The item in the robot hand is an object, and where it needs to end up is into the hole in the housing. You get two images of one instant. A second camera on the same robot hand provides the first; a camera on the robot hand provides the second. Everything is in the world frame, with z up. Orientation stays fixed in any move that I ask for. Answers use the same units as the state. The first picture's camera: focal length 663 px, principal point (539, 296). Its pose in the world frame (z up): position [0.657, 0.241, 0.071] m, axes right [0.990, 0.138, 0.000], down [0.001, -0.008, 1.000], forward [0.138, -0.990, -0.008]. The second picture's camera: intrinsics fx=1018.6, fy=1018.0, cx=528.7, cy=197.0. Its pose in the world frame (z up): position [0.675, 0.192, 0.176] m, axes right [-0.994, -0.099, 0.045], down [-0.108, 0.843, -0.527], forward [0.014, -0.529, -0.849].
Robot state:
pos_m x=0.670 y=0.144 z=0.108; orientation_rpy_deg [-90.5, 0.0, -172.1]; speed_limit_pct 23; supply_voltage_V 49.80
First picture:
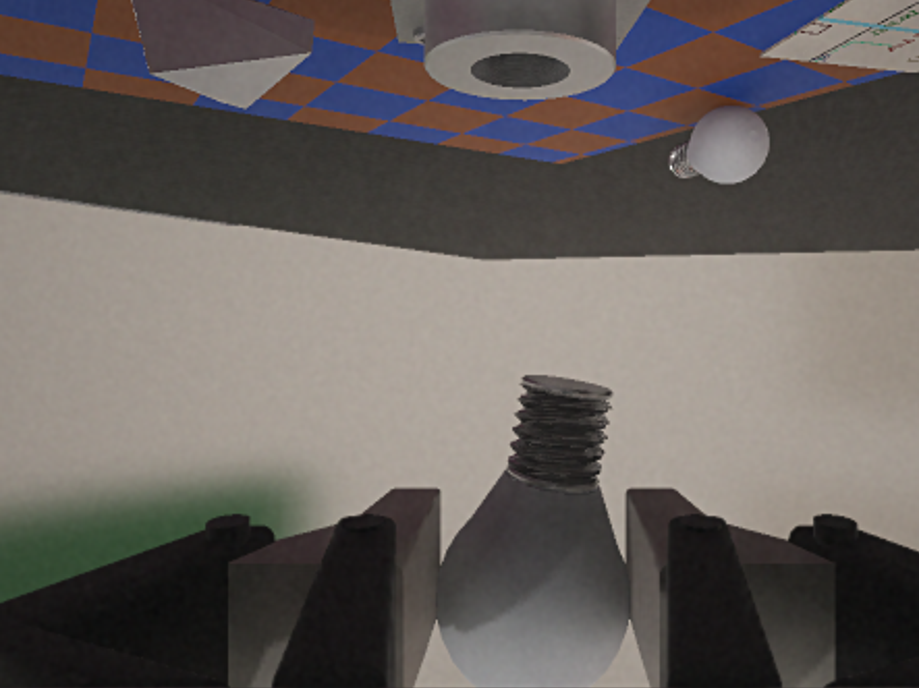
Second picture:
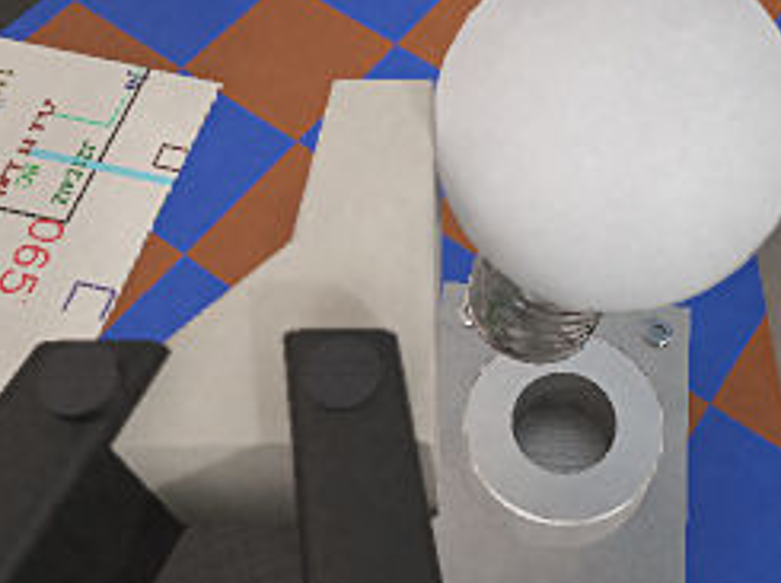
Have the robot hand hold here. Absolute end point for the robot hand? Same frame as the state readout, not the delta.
x=0.670 y=0.144 z=0.108

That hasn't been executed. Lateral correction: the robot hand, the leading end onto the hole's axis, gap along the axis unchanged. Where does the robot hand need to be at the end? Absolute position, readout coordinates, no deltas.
x=0.664 y=0.139 z=0.108
